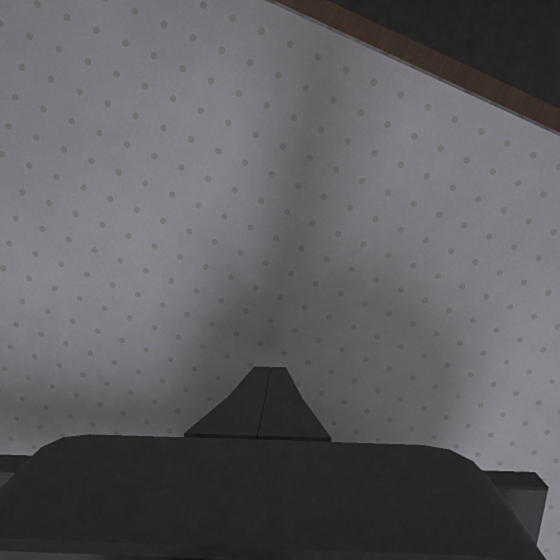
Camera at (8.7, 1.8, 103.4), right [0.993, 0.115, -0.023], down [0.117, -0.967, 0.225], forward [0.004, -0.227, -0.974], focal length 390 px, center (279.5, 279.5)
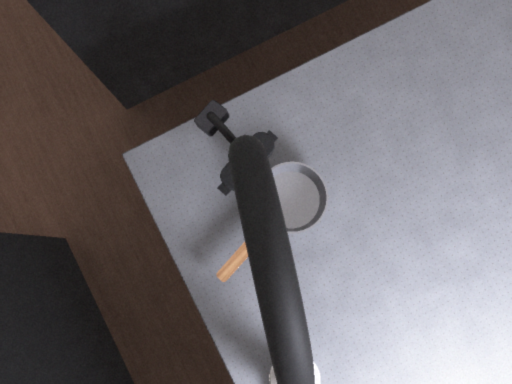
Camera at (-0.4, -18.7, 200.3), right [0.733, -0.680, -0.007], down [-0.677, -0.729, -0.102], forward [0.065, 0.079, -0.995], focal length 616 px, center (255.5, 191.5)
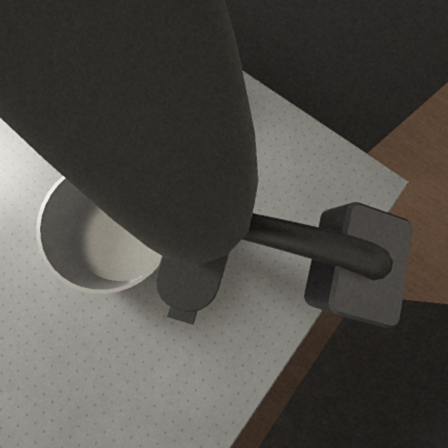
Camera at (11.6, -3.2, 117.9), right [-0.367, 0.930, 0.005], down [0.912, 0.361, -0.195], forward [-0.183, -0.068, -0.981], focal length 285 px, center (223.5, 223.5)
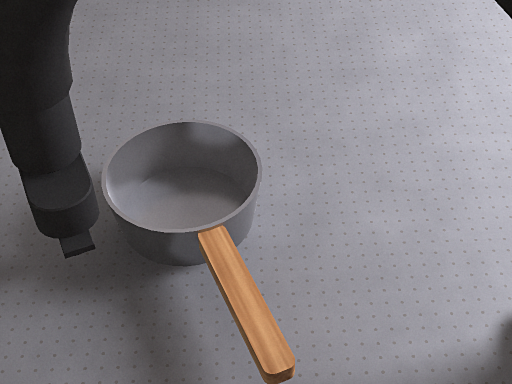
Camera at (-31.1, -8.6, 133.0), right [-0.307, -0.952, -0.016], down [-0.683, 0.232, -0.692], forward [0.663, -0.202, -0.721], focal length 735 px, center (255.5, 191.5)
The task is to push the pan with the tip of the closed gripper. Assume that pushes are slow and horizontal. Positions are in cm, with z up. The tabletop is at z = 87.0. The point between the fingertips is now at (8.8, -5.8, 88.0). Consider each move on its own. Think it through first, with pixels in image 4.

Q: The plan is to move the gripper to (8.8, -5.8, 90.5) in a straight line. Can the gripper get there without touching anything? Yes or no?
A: Path of the gripper's tip: (76, 249) to (70, 229)
Height above the table: 1.0 cm to 3.5 cm
Nothing is in the way.
Answer: Yes

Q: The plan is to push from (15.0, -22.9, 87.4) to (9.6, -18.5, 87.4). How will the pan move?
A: Center of mass: (189, 206)
Path: (257, 156) to (228, 209)
Looking along the push, its line passes 2.6 cm left of the center of mass.
Pushing on the left turns it clockwise.
Answer: It slides, and turns clockwise by about 25° (seen from above).

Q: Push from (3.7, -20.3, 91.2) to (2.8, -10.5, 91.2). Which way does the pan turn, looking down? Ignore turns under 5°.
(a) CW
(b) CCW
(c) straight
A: Center of mass: (189, 206)
Path: (271, 224) to (146, 266)
Looking along the push, its line passes 6.4 cm left of the center of mass.
Pushing on the left turns it clockwise.
Answer: a

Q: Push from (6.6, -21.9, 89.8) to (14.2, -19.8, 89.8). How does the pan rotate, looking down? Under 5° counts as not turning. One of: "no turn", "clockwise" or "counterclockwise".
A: Center of mass: (189, 206)
Path: (278, 205) to (226, 150)
Looking along the push, its line passes 5.6 cm right of the center of mass.
Pushing on the right turns it counterclockwise.
Answer: counterclockwise

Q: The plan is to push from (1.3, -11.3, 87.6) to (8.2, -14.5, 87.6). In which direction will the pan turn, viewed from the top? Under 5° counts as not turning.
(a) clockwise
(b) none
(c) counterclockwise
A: Center of mass: (189, 206)
Path: (167, 309) to (185, 232)
Looking along the push, its line passes 0.1 cm left of the center of mass.
That leaves almost no lever to turn it.
Answer: b

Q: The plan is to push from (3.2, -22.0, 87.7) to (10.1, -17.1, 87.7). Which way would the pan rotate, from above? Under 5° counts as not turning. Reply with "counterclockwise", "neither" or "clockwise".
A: Center of mass: (189, 206)
Path: (293, 253) to (209, 206)
Looking along the push, its line passes 1.8 cm right of the center of mass.
Pushing on the right turns it counterclockwise.
Answer: counterclockwise

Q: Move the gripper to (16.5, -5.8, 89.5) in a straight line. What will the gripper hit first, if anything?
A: Path of the gripper's tip: (76, 249) to (60, 170)
Height above the table: 1.0 cm to 2.5 cm
Nothing is in the way.
Answer: Nothing

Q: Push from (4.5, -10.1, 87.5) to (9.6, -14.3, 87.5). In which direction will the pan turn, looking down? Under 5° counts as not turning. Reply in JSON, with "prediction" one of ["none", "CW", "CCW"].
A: Center of mass: (189, 206)
Path: (141, 281) to (179, 220)
Looking along the push, its line passes 0.7 cm left of the center of mass.
Pushing on the left turns it clockwise.
Answer: {"prediction": "CW"}
